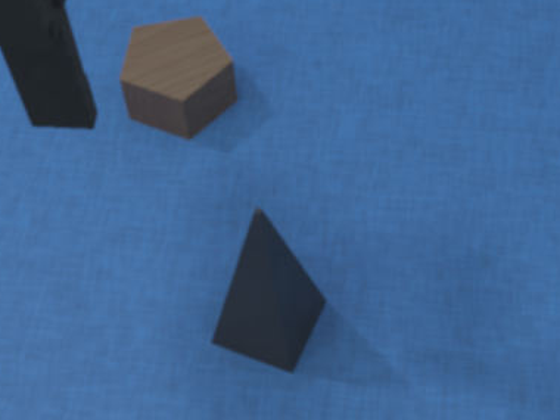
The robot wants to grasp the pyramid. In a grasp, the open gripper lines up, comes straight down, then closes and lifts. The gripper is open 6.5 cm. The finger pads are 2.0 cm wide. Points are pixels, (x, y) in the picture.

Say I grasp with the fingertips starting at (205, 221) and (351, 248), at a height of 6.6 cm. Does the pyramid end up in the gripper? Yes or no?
Yes
